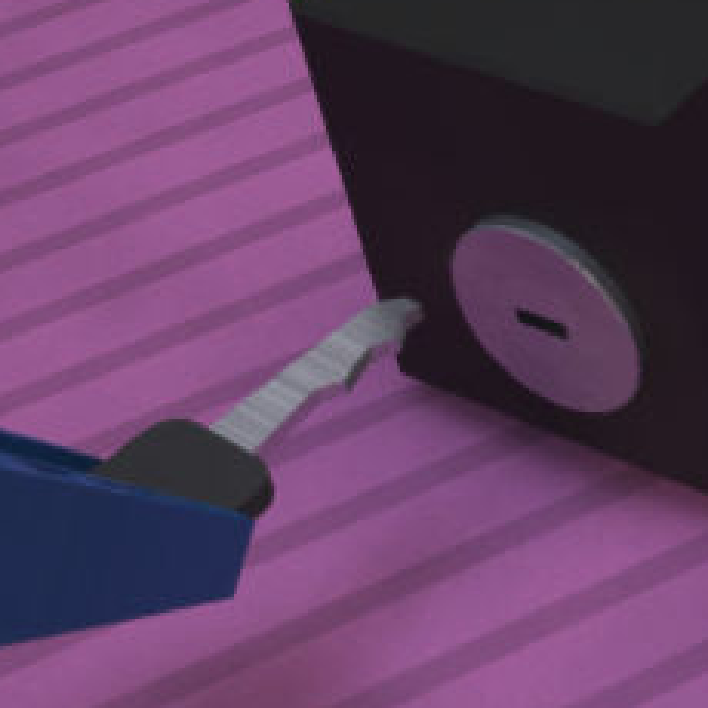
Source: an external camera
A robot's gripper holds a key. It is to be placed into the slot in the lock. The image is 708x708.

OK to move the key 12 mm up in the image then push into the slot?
Not yet. That move goes the wrong way. Swing the key's back end 5° down in the image and 2° closer to the camera, pivoting on its leading end. Shift the key 12 mm down in the image. Then guide it straight in.
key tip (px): (414, 307)
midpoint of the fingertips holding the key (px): (158, 524)
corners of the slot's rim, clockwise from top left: (514, 306), (566, 325), (570, 341), (518, 322)
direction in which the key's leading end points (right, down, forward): [0.60, -0.61, 0.51]
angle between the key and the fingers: 47°
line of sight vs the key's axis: 62°
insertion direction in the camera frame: [0.53, -0.67, 0.53]
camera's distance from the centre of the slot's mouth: 25.9 cm
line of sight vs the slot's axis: 57°
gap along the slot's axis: 11 mm
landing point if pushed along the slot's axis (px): (471, 254)
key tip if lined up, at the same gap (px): (487, 378)
